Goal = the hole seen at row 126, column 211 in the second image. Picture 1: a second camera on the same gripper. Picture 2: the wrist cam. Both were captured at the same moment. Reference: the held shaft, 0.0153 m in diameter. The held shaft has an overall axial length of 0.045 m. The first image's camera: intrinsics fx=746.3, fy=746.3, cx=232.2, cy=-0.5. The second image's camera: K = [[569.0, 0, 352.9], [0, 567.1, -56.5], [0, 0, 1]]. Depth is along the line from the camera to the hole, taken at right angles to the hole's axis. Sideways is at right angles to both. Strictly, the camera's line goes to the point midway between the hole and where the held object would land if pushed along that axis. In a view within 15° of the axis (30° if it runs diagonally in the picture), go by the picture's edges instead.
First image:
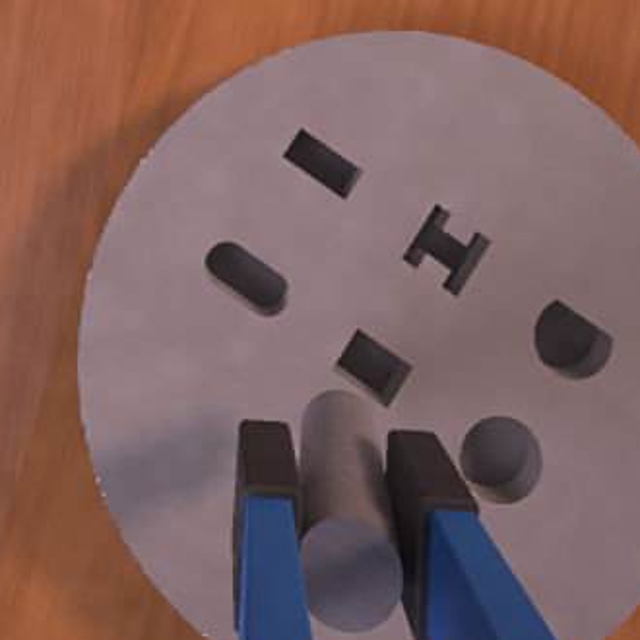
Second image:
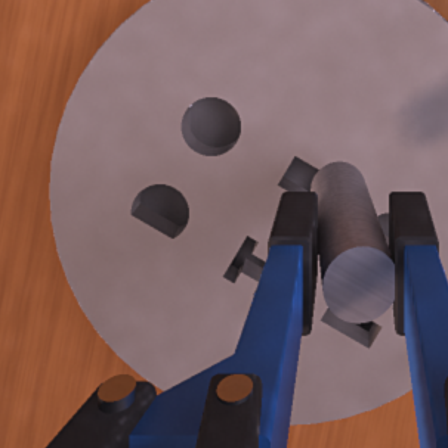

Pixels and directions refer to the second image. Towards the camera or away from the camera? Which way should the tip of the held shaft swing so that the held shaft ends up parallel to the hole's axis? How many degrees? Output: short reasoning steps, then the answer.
Tip at (338, 189)
30 mm back along its center line: (351, 245)
If it were straight, that would be at (334, 249)
The difference has a component of 8.7 px towards the camera
At about 4.39 px/mm, that's 8.7 / 4.39 = 2.0 mm
Its tail end leans asin(2.0 / 30) = 4° that way, so its tip points away from the camera
Answer: 4° towards
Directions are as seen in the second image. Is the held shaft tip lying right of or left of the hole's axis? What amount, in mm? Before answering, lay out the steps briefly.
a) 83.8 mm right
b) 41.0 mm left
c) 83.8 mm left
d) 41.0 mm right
Tip at (338, 189), hole at (211, 126)
Gap along the axis ≈ 17.7 mm
Pushed straight in, it lands at (339, 162)
Its miss has a component of 133.2 px right
Scale that way ≈ 3.25 px/mm
Offset = 133.2 / 3.25 = 41.0 mm
Answer: d
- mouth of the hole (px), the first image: (501, 459)
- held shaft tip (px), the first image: (338, 429)
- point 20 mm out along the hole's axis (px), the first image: (539, 509)
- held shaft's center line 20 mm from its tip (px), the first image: (342, 481)
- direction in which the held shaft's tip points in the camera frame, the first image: [0.11, 0.11, 0.99]
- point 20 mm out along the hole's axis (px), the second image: (192, 152)
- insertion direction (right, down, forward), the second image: [0.00, -0.02, 1.00]
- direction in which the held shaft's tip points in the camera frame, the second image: [-0.13, 0.00, 0.99]
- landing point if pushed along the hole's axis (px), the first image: (326, 394)
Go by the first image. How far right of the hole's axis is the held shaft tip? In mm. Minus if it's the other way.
-26.3
